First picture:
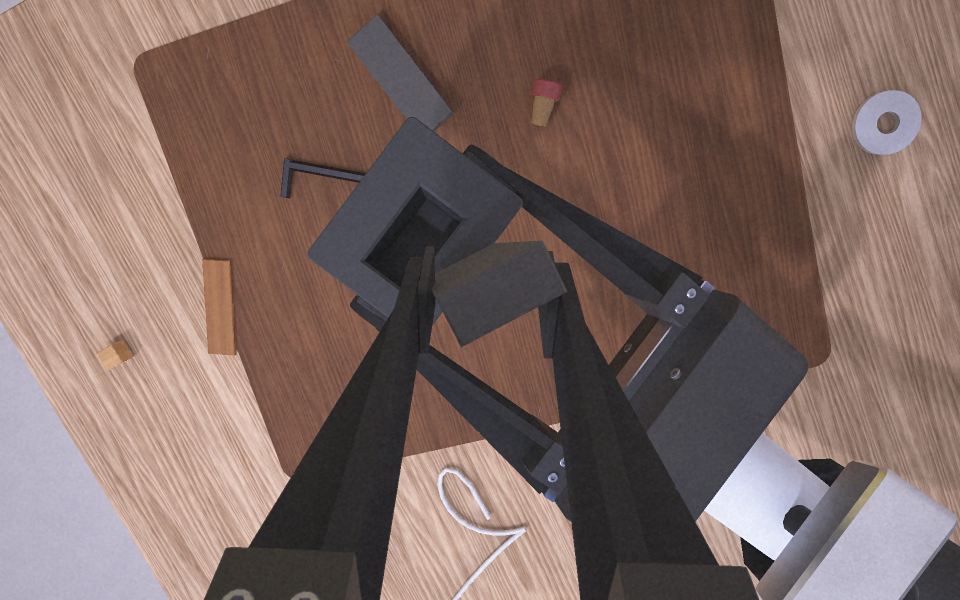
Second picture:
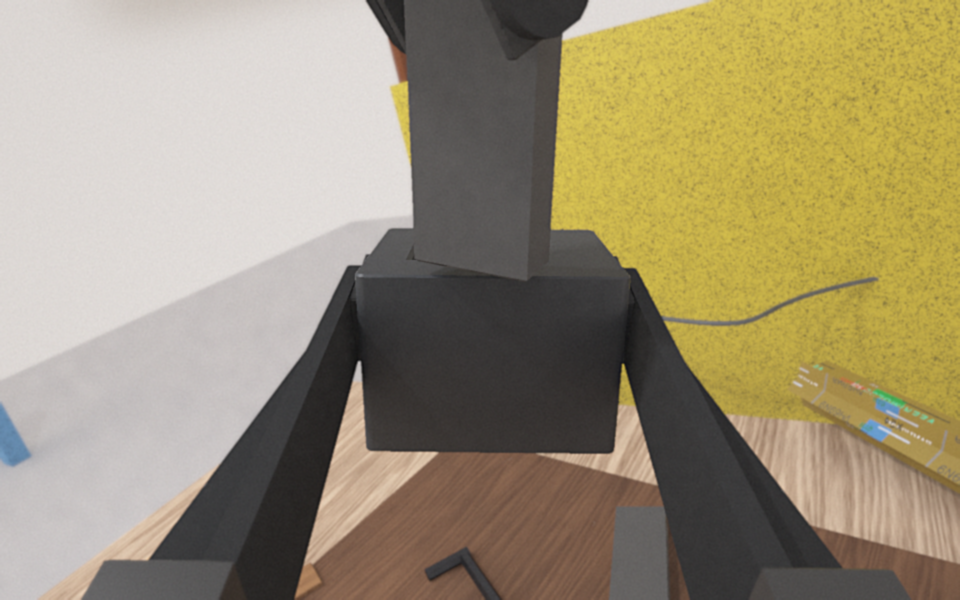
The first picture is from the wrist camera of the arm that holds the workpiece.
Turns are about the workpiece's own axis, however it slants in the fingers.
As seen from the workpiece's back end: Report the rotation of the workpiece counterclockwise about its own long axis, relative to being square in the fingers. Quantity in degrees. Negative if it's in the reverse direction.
29
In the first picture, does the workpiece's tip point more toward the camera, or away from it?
away
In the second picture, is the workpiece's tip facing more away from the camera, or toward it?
away
